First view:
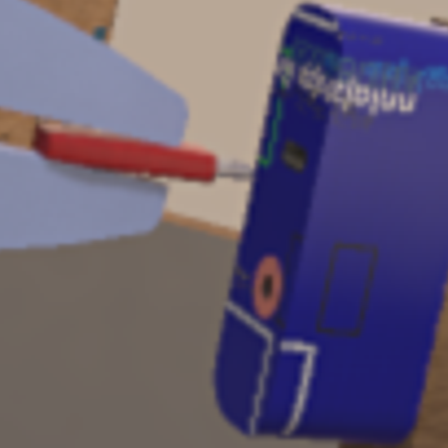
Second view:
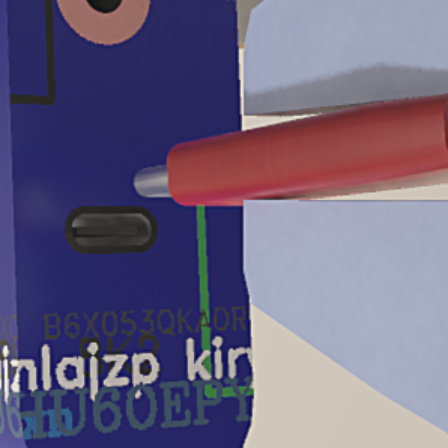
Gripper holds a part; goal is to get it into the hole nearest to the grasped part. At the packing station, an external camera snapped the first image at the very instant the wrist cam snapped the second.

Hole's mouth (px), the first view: (294,156)
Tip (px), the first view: (243,169)
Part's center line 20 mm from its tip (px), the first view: (132,154)
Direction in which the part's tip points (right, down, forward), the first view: [0.87, 0.11, 0.49]
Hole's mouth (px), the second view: (111,229)
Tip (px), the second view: (172,182)
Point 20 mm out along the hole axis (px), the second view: (245,215)
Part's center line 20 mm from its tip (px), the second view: (328,157)
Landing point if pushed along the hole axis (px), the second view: (123,190)
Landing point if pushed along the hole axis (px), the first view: (286,175)

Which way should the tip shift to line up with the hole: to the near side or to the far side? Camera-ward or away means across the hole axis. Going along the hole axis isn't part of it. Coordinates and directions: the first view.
Near side

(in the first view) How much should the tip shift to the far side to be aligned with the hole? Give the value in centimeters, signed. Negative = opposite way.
-0.2
